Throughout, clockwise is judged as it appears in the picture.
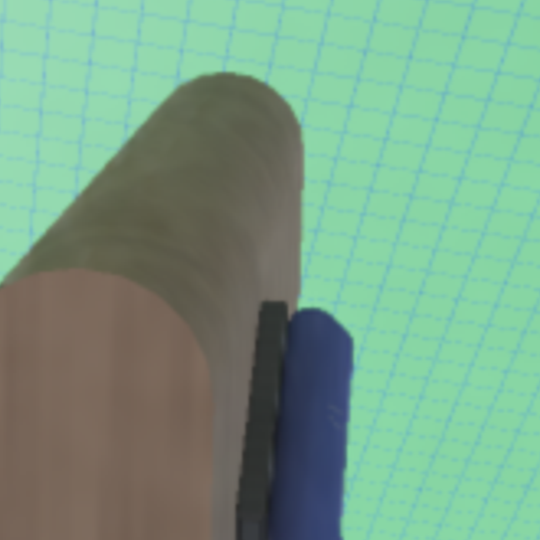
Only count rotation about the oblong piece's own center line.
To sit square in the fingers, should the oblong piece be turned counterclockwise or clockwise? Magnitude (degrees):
Clockwise, 0.1°

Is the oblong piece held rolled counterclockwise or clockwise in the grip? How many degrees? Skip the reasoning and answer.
Counterclockwise, 0.1°
